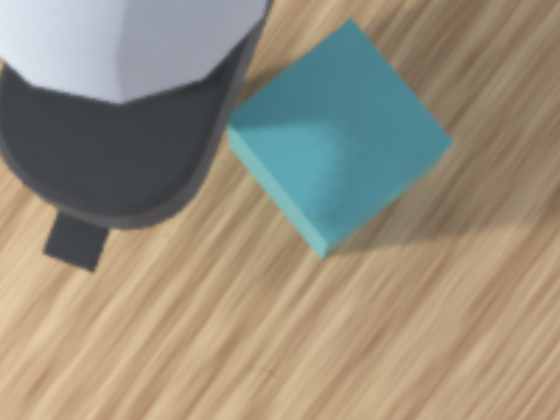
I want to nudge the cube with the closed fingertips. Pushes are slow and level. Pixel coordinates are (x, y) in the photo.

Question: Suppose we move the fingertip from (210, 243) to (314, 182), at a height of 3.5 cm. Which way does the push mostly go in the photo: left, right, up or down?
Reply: right

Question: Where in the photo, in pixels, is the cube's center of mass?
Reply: (335, 144)

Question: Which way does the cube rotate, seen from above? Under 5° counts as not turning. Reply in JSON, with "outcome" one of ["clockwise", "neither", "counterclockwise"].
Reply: {"outcome": "counterclockwise"}
